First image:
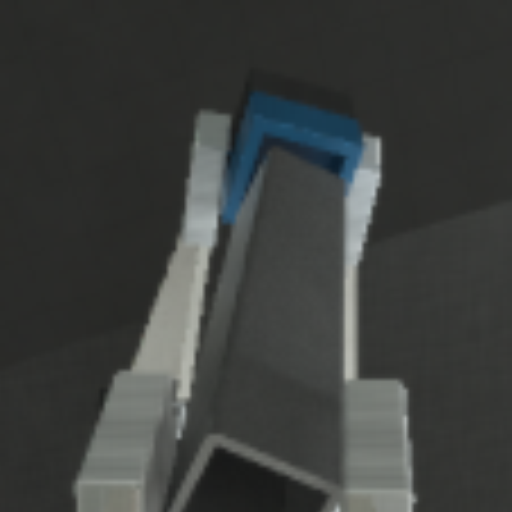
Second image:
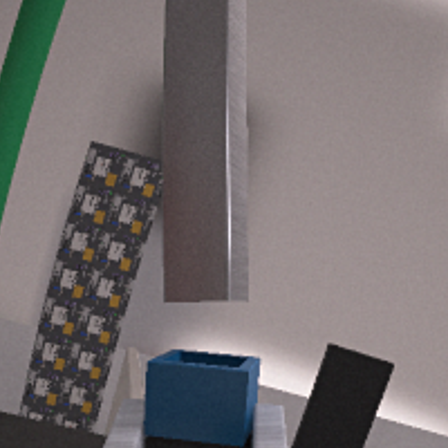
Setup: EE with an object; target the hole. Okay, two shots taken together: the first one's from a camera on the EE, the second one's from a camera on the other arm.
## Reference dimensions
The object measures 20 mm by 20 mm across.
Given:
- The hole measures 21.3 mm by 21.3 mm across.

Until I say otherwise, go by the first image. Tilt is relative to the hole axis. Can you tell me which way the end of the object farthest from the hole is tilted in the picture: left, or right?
Left

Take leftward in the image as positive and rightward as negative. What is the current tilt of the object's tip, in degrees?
-5°

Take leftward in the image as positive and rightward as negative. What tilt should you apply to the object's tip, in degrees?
5°

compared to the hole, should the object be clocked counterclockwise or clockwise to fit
counterclockwise

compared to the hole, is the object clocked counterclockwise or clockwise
clockwise

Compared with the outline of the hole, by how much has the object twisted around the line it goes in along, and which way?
Clockwise, 9°.

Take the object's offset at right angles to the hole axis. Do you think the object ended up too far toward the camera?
Yes

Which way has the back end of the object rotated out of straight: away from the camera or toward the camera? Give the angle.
Toward the camera, 4°

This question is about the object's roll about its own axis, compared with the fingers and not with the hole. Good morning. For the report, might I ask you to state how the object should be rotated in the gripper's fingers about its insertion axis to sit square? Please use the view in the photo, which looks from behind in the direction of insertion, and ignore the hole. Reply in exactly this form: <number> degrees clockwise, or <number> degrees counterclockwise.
25 degrees counterclockwise
